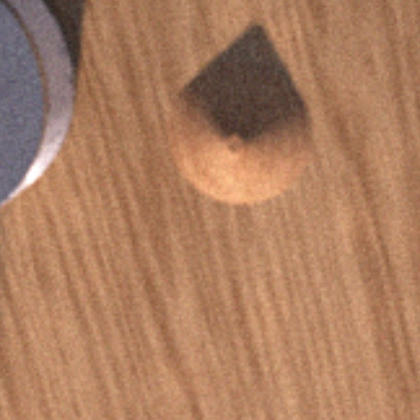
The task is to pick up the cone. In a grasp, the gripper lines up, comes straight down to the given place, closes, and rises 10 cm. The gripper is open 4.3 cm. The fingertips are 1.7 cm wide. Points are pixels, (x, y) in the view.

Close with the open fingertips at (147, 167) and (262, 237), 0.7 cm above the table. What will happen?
The fingers miss it, and close on air.
